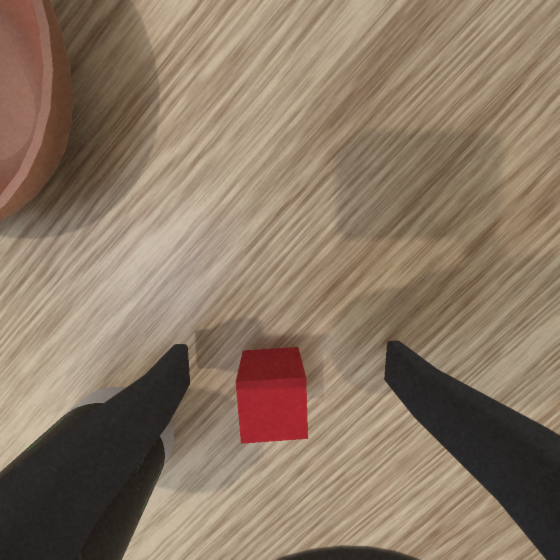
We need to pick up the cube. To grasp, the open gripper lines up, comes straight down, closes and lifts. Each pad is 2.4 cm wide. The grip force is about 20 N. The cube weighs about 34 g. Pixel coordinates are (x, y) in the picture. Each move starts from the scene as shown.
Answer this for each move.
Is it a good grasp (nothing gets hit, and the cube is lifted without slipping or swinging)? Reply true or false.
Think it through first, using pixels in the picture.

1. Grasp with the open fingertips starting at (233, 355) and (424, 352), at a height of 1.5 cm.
Way in: clear.
The fingers overlap it by 1.8 cm from their tips.
They meet a corner or a slope.
That's too steep for friction to hold.
Answer: false

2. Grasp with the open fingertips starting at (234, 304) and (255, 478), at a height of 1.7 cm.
Way in: clear.
The fingers overlap it by 1.6 cm from their tips.
Width at the pads: 3.3 cm
Once gripped, the pads press on it head-on.
Weight: about 34 g
Center of mass: (272, 390), 1.2 cm horizontally from the middle of where it's gripped
The pads can hold that.
Answer: true

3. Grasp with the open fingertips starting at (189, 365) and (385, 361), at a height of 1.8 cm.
Way in: clear.
The fingers overlap it by 1.6 cm from their tips.
Width at the pads: 3.3 cm
Once gripped, the pads press on it head-on.
Weight: about 34 g
Center of mass: (272, 390), 1.3 cm horizontally from the middle of where it's gripped
The pads can hold that.
Answer: true
